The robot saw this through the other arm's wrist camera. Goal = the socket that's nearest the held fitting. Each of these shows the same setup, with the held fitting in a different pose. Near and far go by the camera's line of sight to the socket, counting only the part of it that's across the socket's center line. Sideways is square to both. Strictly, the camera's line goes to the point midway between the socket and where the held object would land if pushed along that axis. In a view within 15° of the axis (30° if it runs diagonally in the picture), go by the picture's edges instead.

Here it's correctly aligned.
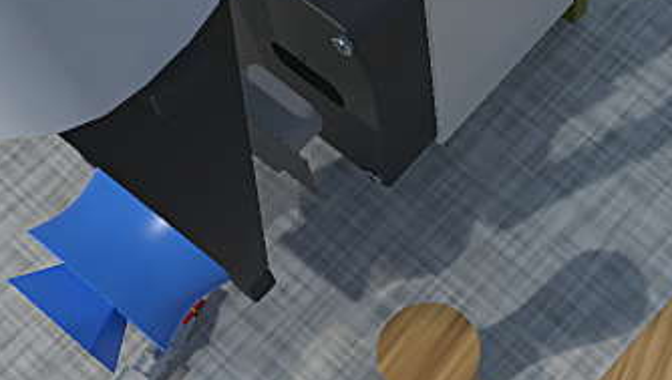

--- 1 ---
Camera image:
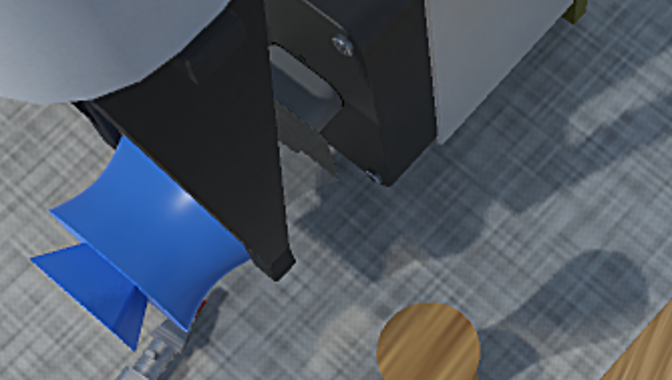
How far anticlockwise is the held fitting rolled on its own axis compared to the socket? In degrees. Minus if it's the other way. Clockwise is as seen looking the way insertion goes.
0
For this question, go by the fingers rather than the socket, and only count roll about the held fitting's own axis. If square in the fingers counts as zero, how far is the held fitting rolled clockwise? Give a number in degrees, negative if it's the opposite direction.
0
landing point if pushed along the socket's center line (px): (307, 74)
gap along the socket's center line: 0.2 mm

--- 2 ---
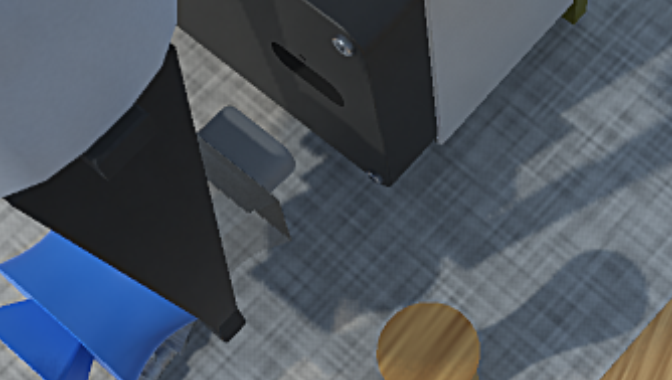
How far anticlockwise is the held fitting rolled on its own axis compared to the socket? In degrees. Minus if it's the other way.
1
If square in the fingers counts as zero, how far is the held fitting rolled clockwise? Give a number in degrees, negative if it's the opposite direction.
-1
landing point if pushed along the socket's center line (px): (311, 84)
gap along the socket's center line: 18.1 mm
